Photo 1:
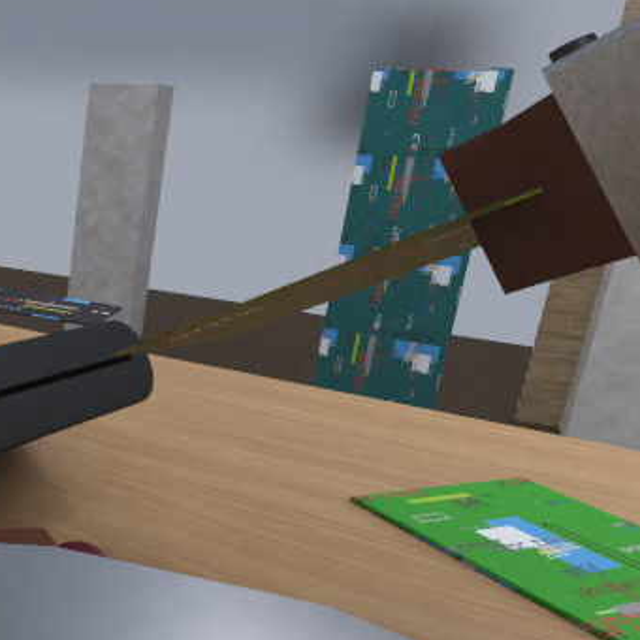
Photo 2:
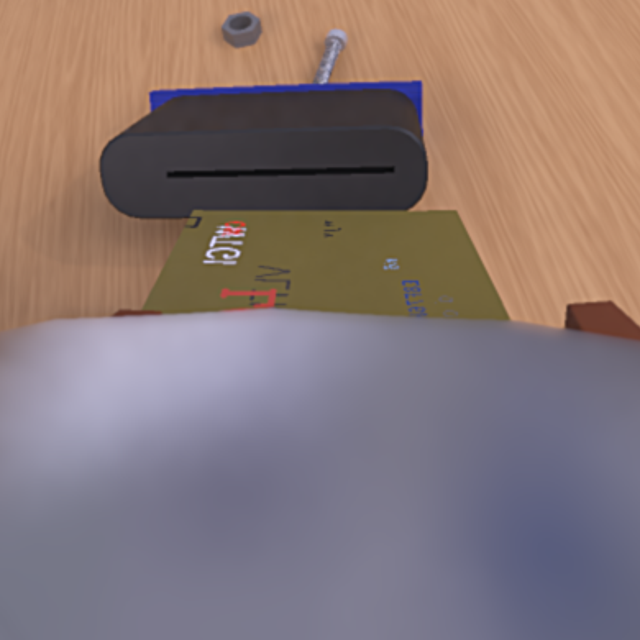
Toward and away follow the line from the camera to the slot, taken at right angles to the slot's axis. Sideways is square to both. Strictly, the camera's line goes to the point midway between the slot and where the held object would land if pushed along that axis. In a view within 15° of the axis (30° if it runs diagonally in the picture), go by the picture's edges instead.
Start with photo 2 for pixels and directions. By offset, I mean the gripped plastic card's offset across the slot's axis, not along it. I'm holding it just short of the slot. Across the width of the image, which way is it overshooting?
To the right.
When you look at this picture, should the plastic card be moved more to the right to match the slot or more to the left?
left
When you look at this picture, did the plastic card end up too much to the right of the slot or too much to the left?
right
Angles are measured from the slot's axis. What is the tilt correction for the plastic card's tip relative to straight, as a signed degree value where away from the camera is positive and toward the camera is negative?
-2°
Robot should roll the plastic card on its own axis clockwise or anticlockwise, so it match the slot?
anticlockwise
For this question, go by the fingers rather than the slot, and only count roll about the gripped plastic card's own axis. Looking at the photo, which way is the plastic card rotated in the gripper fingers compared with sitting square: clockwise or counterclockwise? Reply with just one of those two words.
clockwise
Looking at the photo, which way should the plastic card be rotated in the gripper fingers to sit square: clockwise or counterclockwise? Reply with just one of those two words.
counterclockwise
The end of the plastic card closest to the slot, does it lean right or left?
It leans left.
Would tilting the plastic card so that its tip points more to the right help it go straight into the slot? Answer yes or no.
yes
